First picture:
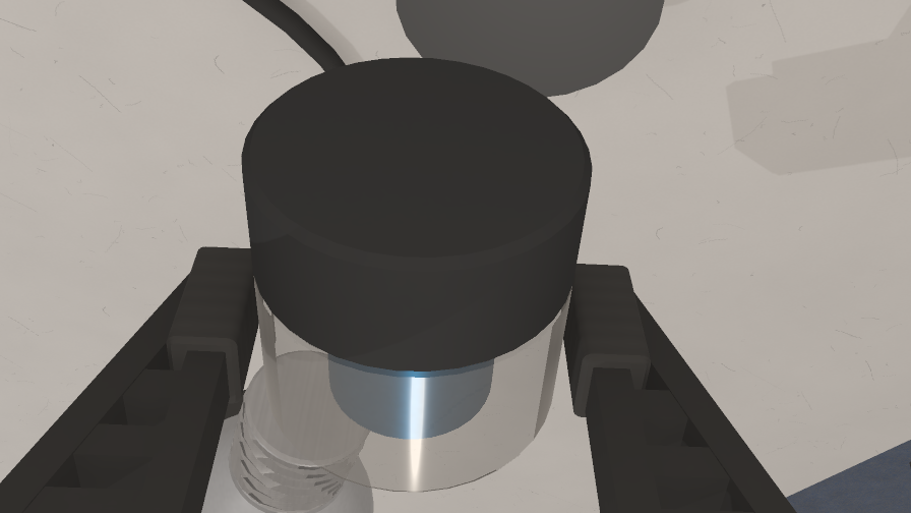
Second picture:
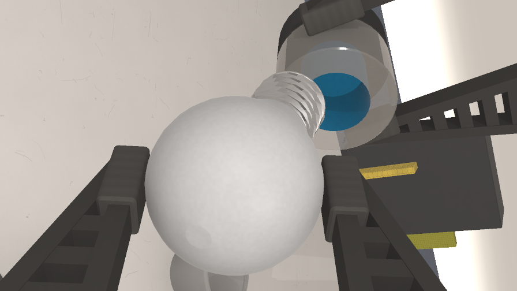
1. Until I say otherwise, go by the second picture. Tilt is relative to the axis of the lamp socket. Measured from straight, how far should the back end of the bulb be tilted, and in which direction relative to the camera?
10°, away from the camera
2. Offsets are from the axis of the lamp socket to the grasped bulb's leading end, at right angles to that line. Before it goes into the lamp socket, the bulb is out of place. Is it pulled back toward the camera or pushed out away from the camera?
Pulled back
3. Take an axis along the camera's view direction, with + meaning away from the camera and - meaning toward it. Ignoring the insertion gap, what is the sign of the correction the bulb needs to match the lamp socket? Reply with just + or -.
+
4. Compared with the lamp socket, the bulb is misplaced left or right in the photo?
Left
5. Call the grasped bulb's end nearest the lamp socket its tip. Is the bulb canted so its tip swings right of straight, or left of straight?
Right
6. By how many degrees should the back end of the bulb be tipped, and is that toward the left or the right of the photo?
14°, toward the right.
